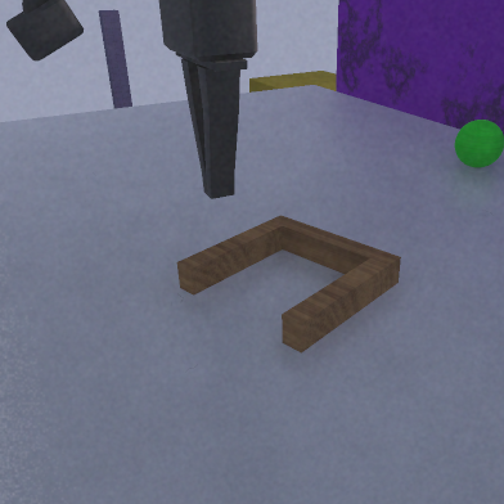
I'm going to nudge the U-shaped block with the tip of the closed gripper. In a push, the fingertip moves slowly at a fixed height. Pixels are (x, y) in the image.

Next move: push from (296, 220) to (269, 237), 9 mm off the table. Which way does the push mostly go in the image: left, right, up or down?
left

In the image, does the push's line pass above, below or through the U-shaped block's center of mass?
Above it

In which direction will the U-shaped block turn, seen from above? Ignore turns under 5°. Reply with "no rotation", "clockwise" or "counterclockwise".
counterclockwise
